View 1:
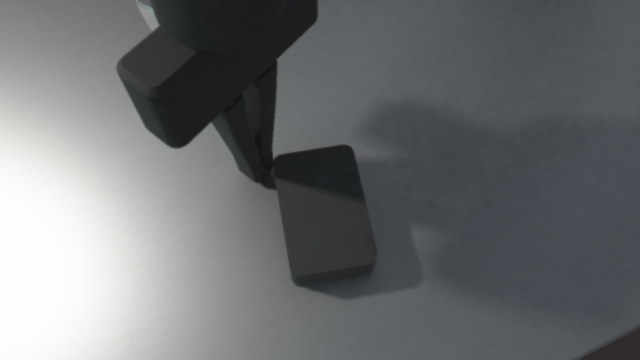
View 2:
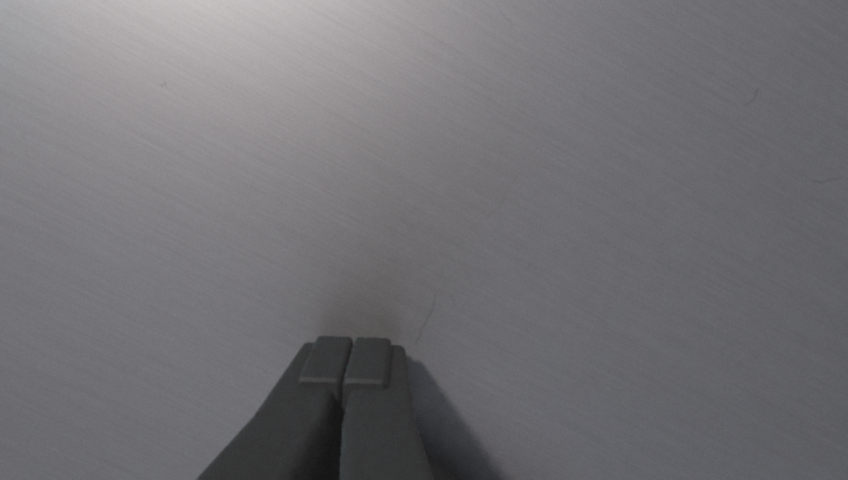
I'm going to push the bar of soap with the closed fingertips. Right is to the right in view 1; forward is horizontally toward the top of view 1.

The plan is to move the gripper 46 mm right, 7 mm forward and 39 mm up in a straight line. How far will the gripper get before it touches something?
About 6 mm
